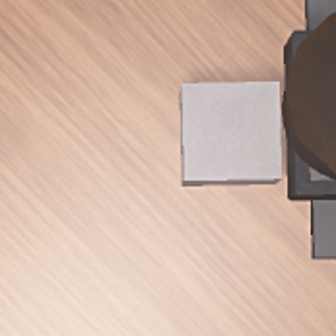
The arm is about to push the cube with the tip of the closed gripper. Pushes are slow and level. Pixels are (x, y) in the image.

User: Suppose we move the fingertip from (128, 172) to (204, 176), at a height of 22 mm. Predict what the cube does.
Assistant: It slides, and turns counterclockwise by about 15° (seen from above).

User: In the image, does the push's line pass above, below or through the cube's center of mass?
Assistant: Below it

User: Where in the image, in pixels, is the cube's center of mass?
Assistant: (229, 134)

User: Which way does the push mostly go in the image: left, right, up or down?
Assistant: right
